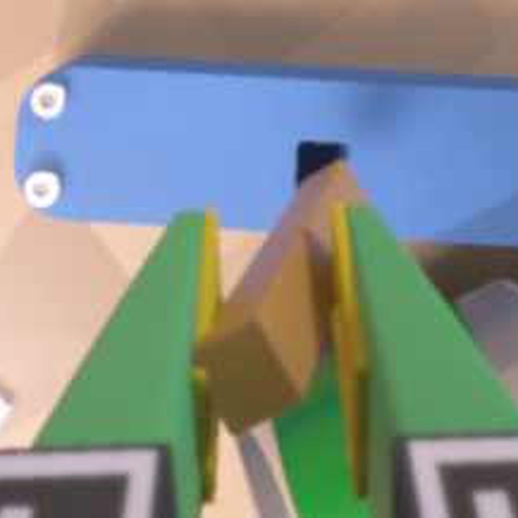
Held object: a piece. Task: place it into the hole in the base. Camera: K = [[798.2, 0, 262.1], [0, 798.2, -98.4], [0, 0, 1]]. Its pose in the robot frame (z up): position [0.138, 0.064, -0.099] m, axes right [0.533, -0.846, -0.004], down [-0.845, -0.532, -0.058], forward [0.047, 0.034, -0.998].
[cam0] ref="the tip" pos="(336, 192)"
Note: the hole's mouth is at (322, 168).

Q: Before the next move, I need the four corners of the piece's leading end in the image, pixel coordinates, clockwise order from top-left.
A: (301, 181), (343, 156), (372, 202), (328, 228)
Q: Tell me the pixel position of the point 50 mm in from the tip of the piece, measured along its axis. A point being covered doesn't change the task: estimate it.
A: (258, 349)
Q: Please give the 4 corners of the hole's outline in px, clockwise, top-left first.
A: (296, 140), (349, 143), (347, 197), (294, 194)
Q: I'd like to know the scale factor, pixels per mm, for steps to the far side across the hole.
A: 6.0
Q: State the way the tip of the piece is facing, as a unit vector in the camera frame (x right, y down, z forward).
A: [0.23, 0.06, 0.97]
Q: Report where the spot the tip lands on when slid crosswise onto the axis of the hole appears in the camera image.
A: (327, 191)
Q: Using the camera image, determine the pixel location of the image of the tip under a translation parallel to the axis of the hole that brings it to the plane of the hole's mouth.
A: (329, 168)
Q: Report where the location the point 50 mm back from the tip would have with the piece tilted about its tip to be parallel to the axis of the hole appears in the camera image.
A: (385, 361)
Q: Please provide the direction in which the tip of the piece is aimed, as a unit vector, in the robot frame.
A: [0.12, -0.20, -0.97]
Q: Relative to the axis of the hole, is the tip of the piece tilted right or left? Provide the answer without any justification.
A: right
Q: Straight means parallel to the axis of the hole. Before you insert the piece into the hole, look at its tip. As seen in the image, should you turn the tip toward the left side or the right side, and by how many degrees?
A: The left side, 13 degrees
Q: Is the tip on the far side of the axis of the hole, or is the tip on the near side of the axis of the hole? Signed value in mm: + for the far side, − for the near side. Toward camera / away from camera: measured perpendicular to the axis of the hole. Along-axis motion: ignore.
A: 0.4
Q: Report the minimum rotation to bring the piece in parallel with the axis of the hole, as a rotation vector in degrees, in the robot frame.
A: [11, 7, 0]
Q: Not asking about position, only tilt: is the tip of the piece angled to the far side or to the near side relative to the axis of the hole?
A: far side
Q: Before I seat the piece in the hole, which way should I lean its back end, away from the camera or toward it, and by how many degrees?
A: Away from the camera, by 4 degrees.
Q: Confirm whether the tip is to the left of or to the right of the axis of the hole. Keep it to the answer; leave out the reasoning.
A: right
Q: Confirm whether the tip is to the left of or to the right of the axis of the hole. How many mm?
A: right, 1.2 mm
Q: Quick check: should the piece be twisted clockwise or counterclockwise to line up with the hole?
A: clockwise
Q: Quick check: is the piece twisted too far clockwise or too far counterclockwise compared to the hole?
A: counterclockwise
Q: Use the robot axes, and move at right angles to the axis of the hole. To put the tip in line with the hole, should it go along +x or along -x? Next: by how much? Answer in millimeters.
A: -x, 0.6 mm
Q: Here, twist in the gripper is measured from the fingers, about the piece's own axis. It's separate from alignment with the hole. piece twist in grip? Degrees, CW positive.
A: -31°
